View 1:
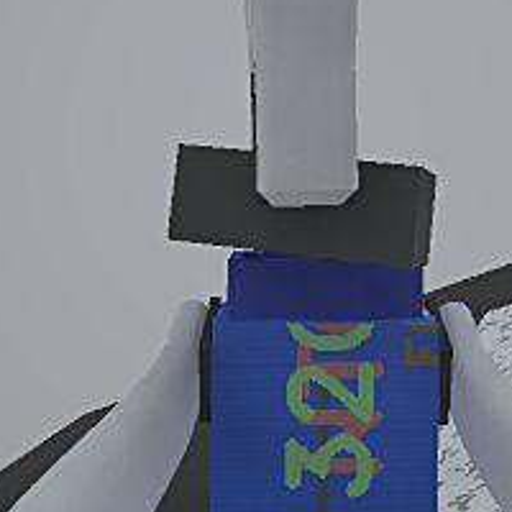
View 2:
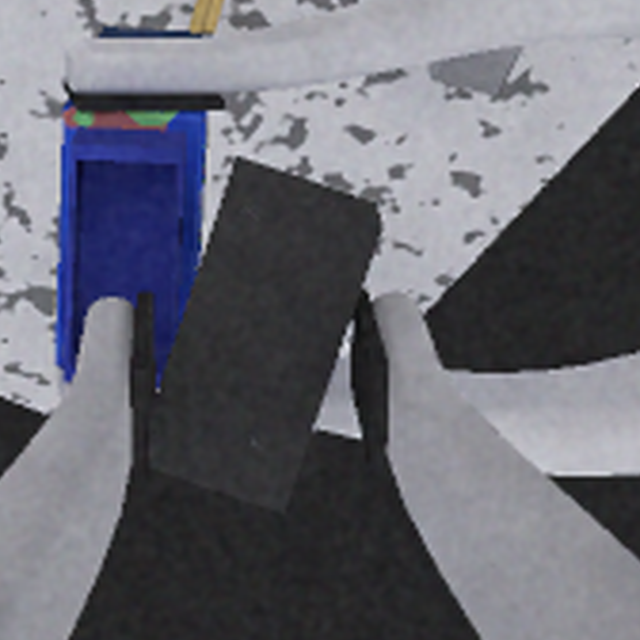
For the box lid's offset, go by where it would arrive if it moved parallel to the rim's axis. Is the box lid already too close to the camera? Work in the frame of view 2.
No
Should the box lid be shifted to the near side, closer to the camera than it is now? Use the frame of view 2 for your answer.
Yes
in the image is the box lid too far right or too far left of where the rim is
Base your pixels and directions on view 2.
too far right
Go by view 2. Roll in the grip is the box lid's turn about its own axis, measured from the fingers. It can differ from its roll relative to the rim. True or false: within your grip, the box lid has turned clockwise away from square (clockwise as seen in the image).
True
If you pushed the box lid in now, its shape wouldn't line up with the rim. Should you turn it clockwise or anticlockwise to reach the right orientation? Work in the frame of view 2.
Turn it anticlockwise.
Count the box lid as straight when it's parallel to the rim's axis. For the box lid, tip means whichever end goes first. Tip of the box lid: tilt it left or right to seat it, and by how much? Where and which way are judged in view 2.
Left by 4°
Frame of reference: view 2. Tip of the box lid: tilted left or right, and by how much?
Right by 4°
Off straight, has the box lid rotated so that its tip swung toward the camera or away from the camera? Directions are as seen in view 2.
Away from the camera
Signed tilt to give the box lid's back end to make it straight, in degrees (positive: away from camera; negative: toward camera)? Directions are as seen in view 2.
+6°
